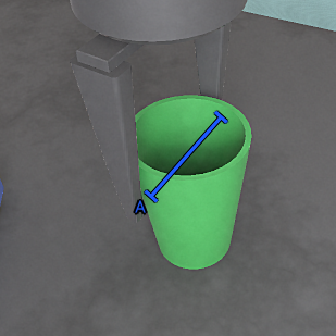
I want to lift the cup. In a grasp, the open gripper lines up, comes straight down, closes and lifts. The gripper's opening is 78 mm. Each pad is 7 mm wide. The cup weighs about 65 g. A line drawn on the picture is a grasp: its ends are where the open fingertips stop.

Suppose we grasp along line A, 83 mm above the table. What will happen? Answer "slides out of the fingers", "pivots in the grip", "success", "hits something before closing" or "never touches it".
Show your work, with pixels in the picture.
Open fingertips: [151, 196] and [221, 117]
Way in: clear.
The fingers overlap it by 16 mm from their tips.
Width at the pads: 72 mm
Once gripped, the pads press on it head-on.
Weight: about 65 g
Center of mass: [191, 193], 3 mm horizontally from the middle of where it's gripped
The pads can hold that.
Answer: success
